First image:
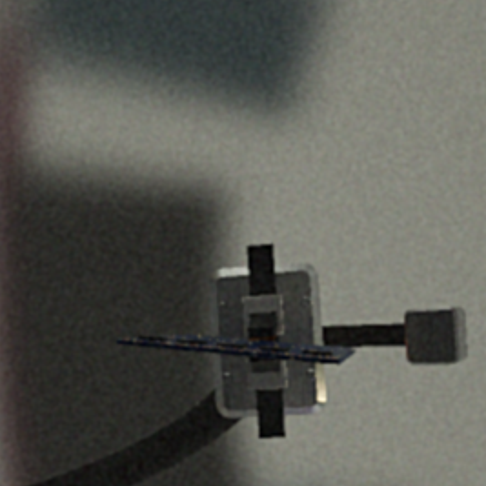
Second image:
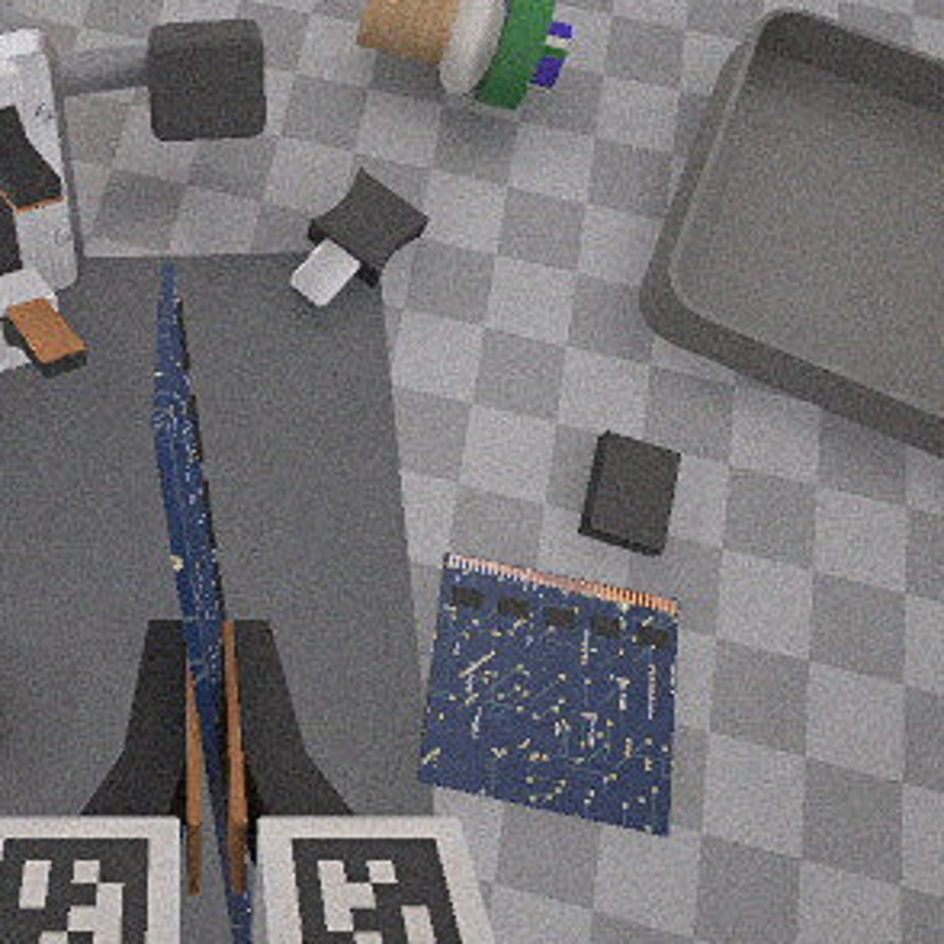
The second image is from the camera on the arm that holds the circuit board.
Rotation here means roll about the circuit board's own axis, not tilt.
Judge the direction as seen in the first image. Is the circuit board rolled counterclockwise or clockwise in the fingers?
Clockwise

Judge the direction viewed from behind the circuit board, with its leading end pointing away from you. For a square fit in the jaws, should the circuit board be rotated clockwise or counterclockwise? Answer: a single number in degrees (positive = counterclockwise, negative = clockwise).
-8

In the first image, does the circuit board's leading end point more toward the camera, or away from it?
Toward

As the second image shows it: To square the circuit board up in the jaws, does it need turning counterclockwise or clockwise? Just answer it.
Clockwise

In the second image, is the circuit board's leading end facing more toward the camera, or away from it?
Away
